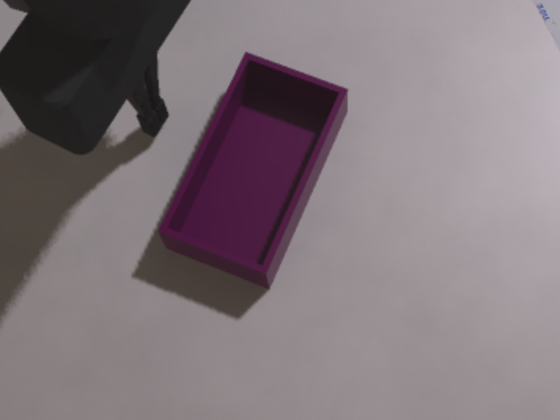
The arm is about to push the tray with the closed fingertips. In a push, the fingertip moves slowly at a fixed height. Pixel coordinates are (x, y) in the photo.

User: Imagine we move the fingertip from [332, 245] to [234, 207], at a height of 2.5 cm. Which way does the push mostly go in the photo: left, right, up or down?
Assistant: left

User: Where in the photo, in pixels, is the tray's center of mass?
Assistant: [257, 171]

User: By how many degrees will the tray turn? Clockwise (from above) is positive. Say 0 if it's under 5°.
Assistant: 26
